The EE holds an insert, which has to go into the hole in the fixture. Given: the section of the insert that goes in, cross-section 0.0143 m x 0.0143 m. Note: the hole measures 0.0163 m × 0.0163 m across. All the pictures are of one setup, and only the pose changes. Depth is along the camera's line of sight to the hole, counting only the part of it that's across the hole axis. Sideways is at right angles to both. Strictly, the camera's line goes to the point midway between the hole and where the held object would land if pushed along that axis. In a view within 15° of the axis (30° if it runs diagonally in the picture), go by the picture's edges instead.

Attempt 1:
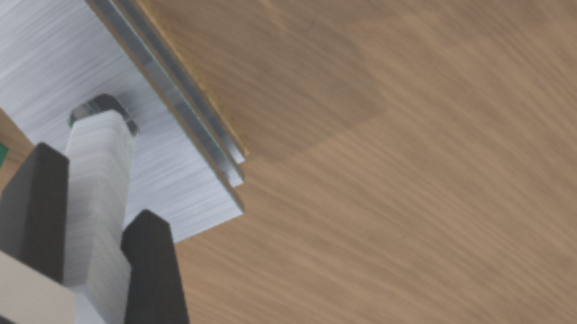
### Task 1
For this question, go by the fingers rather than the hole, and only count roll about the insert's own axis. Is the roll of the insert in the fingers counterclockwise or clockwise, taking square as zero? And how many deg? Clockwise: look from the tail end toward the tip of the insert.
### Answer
29° clockwise
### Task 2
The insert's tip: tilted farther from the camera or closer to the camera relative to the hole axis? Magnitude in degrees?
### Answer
3° closer
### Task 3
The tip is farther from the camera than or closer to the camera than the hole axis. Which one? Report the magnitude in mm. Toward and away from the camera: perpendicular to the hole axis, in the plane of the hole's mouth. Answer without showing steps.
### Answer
1.9 mm closer
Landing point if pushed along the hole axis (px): (109, 121)

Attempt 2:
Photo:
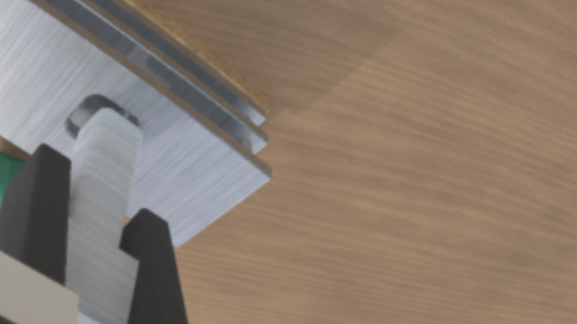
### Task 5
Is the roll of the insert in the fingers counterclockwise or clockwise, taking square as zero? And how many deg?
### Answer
0°
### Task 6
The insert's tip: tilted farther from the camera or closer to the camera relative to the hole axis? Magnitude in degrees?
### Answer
1° closer
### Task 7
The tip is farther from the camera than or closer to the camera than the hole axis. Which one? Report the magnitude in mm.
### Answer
0.7 mm farther
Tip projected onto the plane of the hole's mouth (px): (111, 130)

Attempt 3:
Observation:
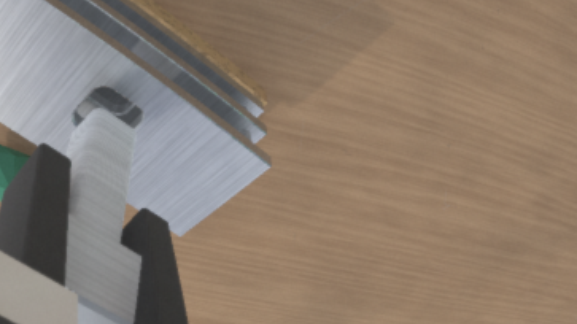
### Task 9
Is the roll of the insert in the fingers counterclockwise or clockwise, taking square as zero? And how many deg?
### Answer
0°
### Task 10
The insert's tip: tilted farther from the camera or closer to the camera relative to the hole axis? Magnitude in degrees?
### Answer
0°
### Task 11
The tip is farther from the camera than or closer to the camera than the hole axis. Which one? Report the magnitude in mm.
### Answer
0.0 mm
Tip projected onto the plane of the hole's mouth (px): (107, 117)

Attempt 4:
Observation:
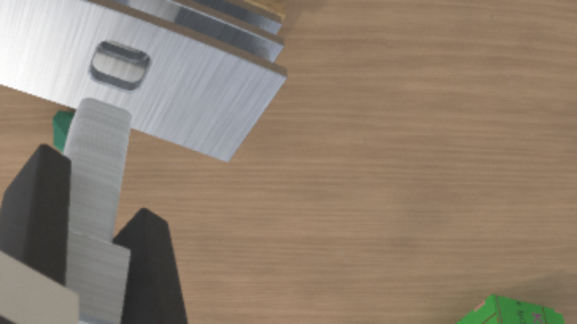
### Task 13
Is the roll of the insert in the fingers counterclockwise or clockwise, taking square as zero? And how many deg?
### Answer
16° counterclockwise
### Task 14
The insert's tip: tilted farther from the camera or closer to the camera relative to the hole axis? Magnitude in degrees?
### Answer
0°
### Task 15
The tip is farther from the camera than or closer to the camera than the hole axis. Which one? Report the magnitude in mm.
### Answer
2.5 mm closer
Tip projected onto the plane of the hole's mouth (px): (116, 60)

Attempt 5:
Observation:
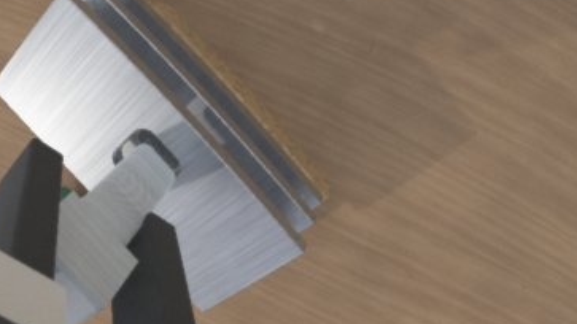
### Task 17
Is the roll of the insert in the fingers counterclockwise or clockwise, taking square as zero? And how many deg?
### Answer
3° clockwise
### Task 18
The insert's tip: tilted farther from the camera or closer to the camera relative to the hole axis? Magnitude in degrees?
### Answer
6° farther
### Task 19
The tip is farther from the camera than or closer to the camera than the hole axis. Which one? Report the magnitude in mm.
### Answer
1.2 mm farther
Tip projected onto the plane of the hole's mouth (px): (148, 170)

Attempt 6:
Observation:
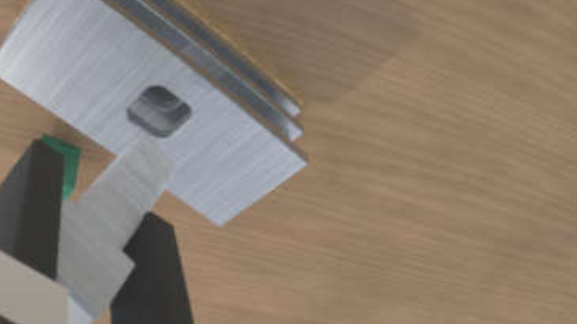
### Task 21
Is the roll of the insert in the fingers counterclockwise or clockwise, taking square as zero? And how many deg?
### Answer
0°
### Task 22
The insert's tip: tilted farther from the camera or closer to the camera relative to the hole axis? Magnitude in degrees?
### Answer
11° farther
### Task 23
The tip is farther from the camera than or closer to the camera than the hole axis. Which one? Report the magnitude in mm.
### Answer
2.2 mm farther
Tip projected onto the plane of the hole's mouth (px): (153, 118)

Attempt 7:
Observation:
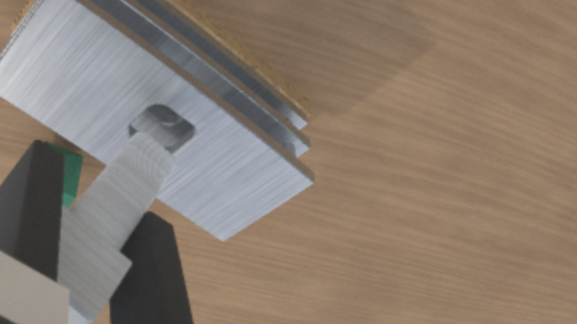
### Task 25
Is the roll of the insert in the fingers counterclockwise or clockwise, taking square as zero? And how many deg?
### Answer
6° counterclockwise
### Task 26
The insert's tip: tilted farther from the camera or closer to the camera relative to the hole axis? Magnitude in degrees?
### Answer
10° farther
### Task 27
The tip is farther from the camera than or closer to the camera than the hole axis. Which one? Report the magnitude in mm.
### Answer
0.9 mm closer
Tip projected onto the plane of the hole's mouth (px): (152, 128)

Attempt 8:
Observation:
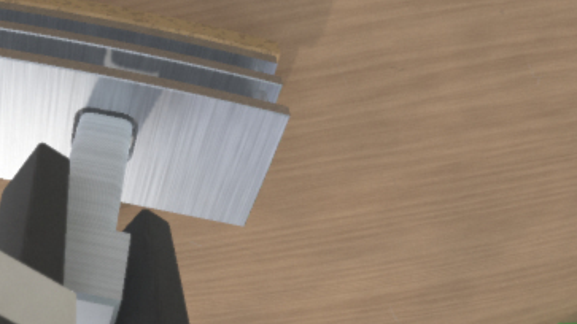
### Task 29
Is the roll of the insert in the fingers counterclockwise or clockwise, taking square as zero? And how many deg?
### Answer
28° counterclockwise
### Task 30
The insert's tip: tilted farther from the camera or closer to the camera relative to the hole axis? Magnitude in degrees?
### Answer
0°
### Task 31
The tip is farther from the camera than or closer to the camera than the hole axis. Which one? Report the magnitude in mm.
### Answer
0.4 mm closer
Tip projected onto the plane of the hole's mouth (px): (104, 135)
